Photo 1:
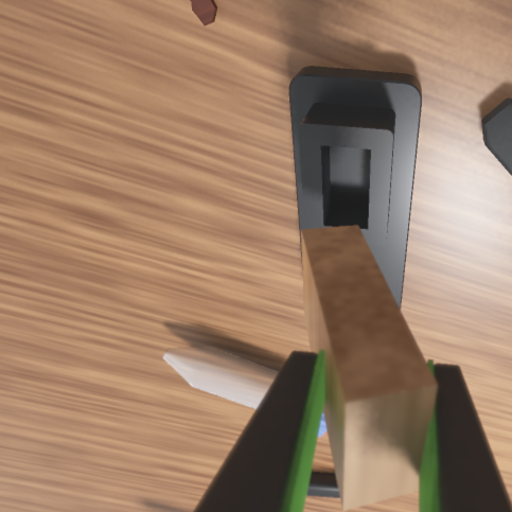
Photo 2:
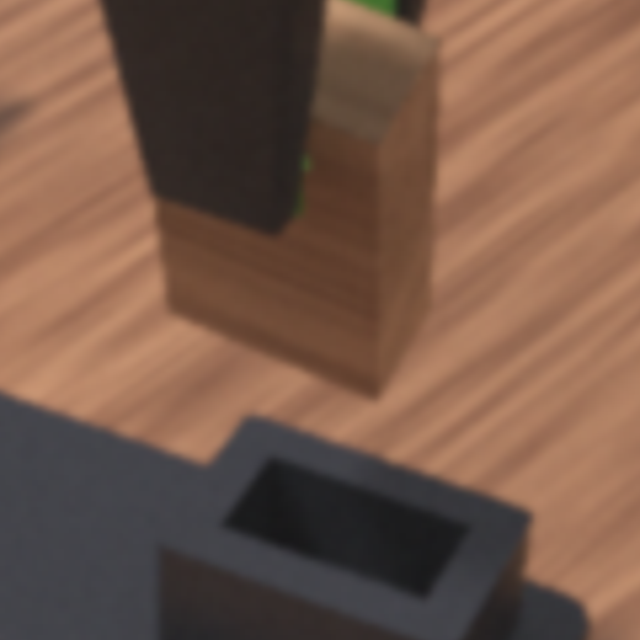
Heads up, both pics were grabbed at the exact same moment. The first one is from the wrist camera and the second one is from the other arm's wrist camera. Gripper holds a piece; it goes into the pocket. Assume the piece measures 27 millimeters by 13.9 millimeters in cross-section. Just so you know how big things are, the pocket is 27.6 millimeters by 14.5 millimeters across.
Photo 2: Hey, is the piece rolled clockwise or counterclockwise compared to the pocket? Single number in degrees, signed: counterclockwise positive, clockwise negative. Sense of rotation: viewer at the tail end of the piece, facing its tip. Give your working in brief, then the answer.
Across its tip, its midline runs from (195, 266) to (405, 356)
Matched to the pocket, that would run from (194, 268) to (406, 354)
So it's rolled about 1° clockwise
=> -1
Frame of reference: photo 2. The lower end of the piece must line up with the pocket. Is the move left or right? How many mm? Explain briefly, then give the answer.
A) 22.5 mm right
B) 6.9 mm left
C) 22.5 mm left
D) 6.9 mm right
Tip at (299, 311), pocket at (346, 526)
Gap along the axis ≈ 31.2 mm
Pushed straight in, it lands at (290, 506)
Its miss has a component of 56.6 px left
Scale that way ≈ 8.16 px/mm
Offset = 56.6 / 8.16 = 6.9 mm
=> D
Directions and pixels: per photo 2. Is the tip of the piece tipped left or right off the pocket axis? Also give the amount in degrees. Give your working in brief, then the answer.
Tip at (299, 311)
10 mm back along its center line: (297, 265)
If it were straight, that would be at (302, 242)
The difference has a component of 3.8 px left
At about 8.92 px/mm, that's 3.8 / 8.92 = 0.4 mm
Its tail end leans asin(0.4 / 10) = 2° that way, so its tip points right
=> 2 degrees right
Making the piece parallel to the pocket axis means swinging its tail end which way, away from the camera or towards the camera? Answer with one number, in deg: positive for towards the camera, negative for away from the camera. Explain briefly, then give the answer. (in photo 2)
If it were straight, the piece would be seen about 50° from end-on
It's seen about 31° from end-on
Its tail end leans 50 - 31 = 19° towards the camera, so its tip points away from the camera
=> -19
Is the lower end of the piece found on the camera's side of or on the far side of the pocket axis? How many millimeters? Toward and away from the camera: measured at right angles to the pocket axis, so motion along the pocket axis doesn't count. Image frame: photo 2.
2.9 mm to the far side
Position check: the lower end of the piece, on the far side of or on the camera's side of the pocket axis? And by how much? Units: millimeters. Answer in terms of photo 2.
2.9 mm to the far side
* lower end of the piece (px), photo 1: (330, 273)
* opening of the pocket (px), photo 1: (345, 190)
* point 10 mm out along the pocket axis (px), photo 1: (341, 206)
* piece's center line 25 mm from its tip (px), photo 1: (350, 338)
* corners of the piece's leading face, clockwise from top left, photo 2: (223, 221), (431, 308), (378, 404), (167, 313)
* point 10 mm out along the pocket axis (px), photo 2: (350, 466)
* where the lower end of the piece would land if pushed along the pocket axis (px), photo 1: (346, 211)
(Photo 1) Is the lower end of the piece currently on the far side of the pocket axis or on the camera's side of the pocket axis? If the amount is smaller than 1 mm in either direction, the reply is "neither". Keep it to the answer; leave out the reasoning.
far side
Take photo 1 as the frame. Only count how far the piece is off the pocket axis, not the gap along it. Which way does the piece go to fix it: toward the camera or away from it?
Toward the camera, 7.3 mm.
